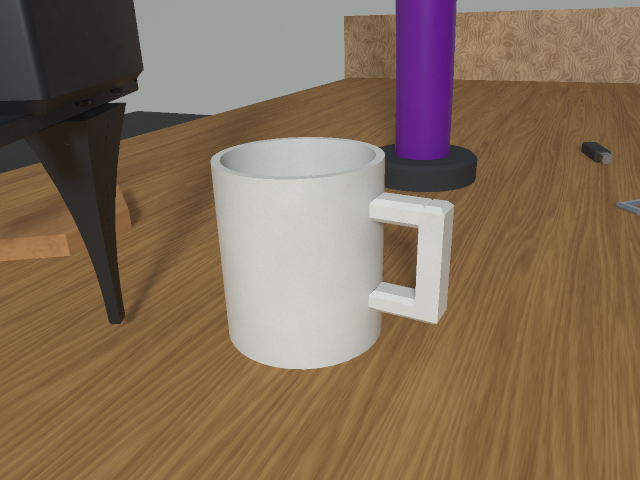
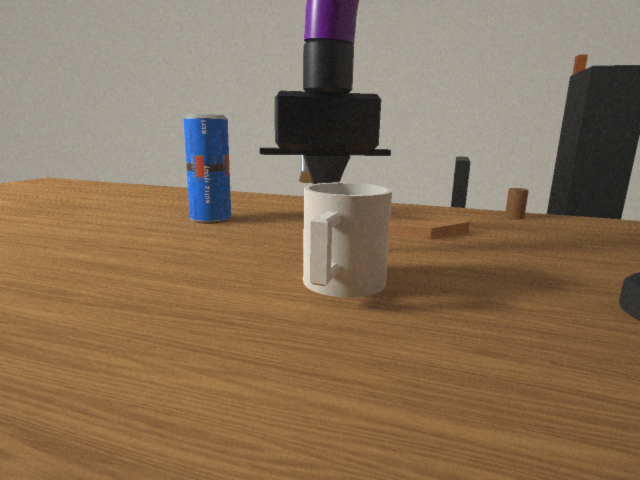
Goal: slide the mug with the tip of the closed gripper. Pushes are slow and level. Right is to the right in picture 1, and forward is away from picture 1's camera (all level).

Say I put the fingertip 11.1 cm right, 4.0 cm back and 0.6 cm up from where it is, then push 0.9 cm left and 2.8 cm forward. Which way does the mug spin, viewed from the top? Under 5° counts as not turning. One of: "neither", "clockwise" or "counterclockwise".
counterclockwise
